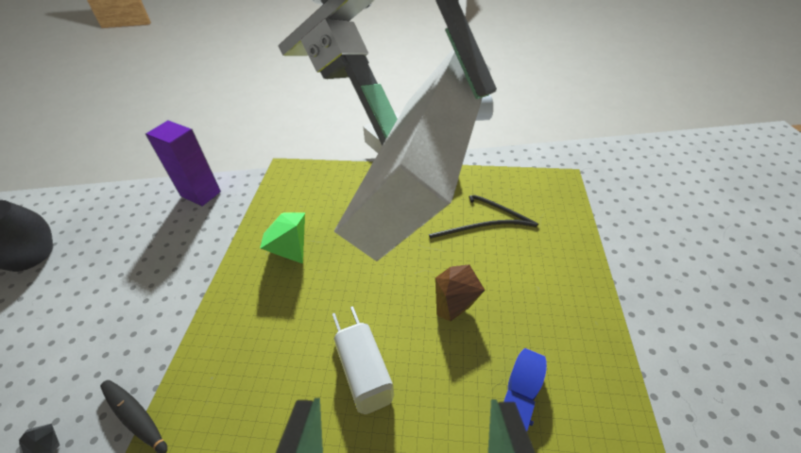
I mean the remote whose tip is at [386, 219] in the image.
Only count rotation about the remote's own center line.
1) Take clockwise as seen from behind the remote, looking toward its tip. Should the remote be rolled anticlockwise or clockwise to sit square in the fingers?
Anticlockwise

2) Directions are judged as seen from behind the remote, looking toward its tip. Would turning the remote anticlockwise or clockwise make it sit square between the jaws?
Anticlockwise

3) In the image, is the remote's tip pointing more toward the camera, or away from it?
Toward
